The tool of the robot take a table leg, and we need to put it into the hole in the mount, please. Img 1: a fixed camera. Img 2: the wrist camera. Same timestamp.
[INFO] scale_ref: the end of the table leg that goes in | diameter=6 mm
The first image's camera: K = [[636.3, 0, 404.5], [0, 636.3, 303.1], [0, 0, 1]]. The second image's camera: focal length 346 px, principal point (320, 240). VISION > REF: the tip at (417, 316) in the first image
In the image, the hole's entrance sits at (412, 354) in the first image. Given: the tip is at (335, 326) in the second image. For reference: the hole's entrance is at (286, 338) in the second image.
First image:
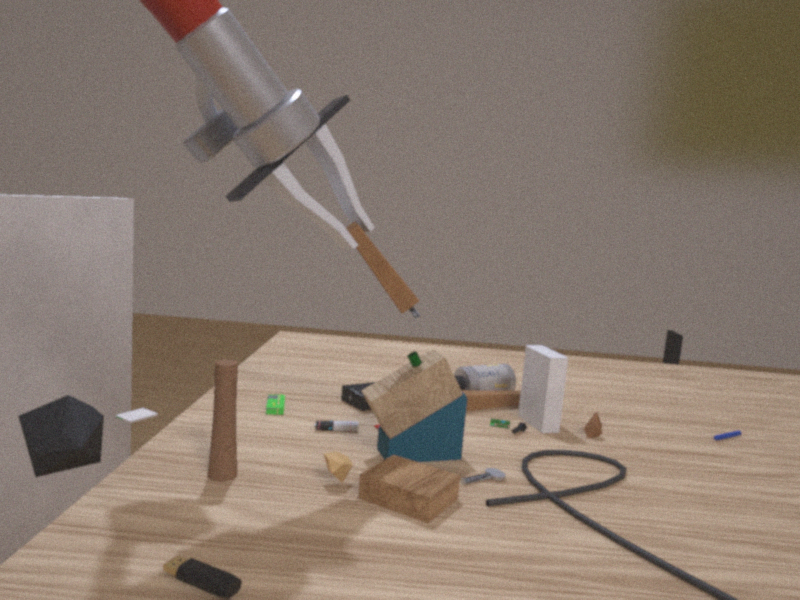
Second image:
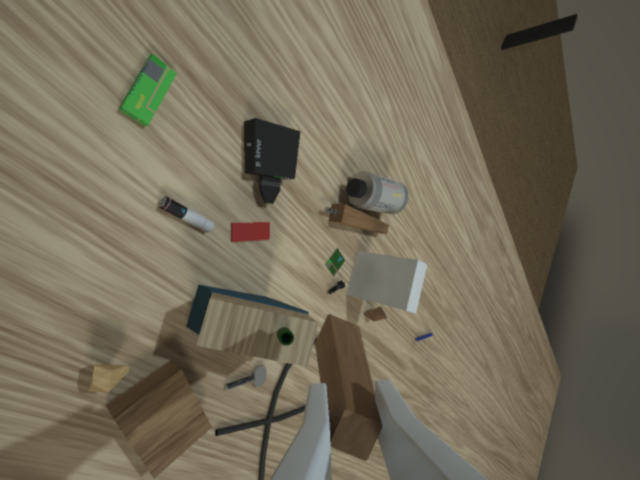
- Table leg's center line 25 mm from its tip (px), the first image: (403, 298)
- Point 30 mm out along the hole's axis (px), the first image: (398, 327)
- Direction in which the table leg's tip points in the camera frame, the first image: [0.53, 0.70, 0.48]
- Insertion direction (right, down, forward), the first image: [0.42, 0.86, 0.30]
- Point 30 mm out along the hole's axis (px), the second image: (294, 349)
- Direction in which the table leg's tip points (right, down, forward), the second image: [-0.01, -0.05, 1.00]
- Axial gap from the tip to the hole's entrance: 24 mm
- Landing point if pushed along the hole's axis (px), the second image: (325, 320)
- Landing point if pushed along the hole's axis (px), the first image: (427, 337)
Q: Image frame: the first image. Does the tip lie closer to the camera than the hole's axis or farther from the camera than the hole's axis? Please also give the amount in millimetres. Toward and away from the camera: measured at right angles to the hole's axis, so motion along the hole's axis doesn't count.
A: 22 mm farther
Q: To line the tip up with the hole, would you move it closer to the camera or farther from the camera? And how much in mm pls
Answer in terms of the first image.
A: 22 mm closer
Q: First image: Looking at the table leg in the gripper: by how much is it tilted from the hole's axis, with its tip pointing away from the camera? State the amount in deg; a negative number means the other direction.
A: 12
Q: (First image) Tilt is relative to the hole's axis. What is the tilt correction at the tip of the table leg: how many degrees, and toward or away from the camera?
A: 12° toward the camera
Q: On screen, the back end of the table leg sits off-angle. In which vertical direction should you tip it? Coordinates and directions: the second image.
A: Up
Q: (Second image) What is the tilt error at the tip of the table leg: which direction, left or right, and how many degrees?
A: Right, 14°
